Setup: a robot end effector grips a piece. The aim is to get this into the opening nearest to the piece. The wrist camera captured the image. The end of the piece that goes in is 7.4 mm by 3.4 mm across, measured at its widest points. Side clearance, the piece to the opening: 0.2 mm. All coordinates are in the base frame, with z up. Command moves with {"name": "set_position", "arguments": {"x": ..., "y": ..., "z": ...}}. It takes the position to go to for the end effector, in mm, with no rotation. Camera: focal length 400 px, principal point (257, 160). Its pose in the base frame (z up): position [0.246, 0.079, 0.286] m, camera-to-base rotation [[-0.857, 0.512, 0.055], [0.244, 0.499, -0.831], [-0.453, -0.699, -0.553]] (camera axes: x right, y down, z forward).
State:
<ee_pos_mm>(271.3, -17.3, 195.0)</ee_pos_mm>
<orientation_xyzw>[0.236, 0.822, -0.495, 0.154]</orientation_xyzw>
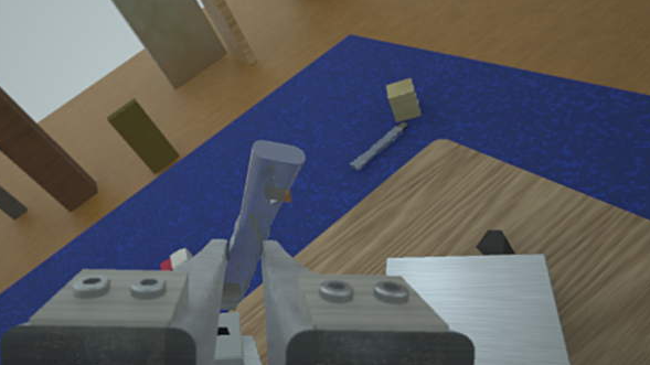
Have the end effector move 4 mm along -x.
{"name": "set_position", "arguments": {"x": 267.3, "y": -17.3, "z": 195.0}}
